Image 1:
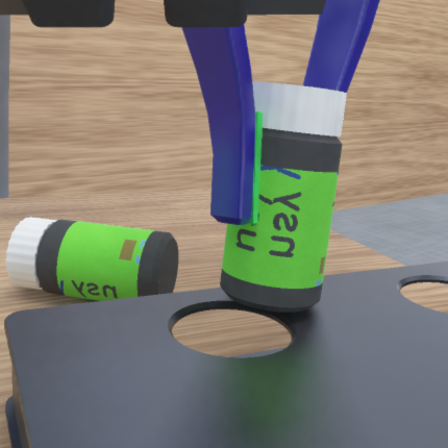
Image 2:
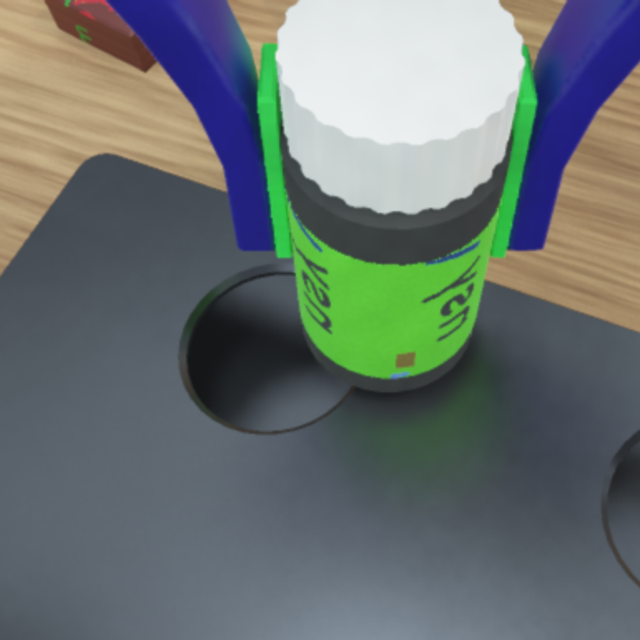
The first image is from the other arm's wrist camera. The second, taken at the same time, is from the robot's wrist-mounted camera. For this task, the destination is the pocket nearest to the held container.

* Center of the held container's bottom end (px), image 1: (268, 296)
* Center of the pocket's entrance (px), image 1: (231, 326)
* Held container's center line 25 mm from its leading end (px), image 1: (279, 213)
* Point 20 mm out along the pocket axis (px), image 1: (236, 254)
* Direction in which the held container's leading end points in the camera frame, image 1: [-0.12, 0.99, 0.11]
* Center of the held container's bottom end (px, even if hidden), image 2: (387, 320)
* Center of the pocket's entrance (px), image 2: (273, 345)
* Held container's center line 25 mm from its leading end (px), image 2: (391, 236)
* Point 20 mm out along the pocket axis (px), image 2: (249, 284)
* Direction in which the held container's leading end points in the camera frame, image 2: [-0.03, 0.43, 0.90]
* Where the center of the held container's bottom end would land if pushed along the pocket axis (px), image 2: (388, 326)
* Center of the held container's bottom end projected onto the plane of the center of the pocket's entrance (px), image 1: (268, 302)
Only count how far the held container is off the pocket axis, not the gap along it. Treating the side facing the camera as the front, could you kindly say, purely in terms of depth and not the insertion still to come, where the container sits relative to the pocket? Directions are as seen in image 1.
Behind it
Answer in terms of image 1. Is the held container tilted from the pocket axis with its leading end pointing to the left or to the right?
Left
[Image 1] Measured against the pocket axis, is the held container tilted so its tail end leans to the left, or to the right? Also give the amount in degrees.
3.2° right
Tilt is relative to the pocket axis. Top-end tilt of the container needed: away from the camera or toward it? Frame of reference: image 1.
The top end needs tilting 5.0° toward the camera.
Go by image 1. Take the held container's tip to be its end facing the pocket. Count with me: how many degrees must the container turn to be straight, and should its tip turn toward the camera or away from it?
5.0 degrees, away from the camera.
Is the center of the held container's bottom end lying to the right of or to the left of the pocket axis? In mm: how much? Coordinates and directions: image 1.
9.7 mm right
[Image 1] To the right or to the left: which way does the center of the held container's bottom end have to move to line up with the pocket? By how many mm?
9.7 mm left
